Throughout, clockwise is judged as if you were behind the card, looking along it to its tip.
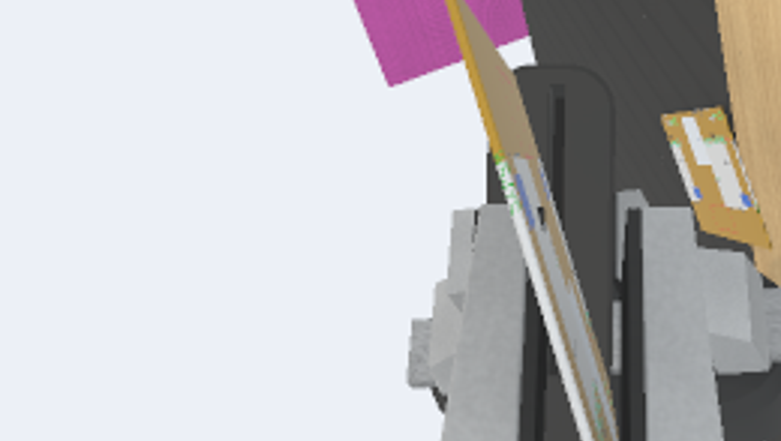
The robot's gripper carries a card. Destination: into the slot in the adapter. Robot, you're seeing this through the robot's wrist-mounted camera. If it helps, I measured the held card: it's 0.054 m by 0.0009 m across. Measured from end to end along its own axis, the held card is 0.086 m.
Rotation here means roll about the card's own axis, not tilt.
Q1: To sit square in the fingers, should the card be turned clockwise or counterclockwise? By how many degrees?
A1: Clockwise, 18°
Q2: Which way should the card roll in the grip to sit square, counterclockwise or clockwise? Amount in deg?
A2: Clockwise, 18°
